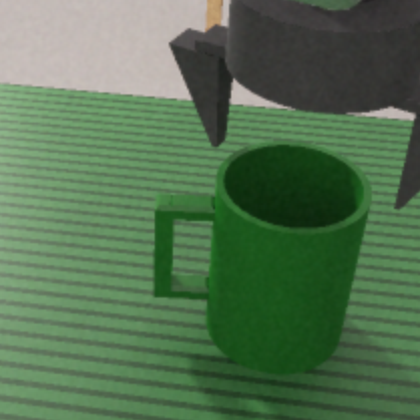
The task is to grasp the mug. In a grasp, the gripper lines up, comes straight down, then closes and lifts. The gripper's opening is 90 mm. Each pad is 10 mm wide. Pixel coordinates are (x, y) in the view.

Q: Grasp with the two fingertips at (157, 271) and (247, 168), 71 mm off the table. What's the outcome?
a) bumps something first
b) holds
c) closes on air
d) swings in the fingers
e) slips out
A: b
